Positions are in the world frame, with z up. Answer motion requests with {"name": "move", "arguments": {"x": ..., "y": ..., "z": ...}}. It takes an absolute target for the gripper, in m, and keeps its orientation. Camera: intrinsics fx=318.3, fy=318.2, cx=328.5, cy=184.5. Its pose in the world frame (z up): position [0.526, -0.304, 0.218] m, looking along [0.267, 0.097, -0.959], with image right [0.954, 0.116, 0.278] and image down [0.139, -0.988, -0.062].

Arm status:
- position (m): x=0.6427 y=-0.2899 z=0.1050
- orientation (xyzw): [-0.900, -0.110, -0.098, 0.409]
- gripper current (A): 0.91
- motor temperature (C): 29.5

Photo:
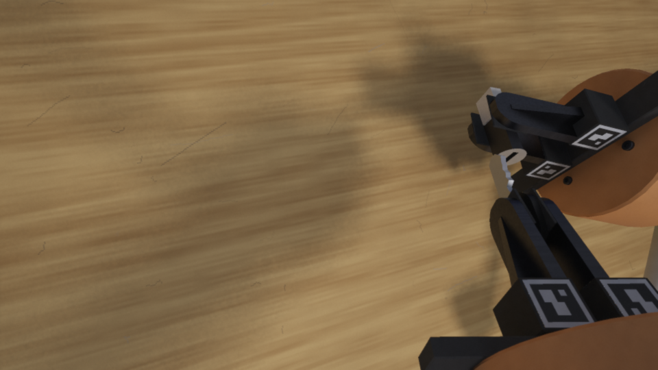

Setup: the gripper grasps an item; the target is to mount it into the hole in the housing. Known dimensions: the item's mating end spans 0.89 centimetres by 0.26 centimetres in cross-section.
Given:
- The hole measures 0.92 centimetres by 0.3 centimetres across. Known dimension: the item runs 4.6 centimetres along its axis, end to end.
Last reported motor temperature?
29.5 C
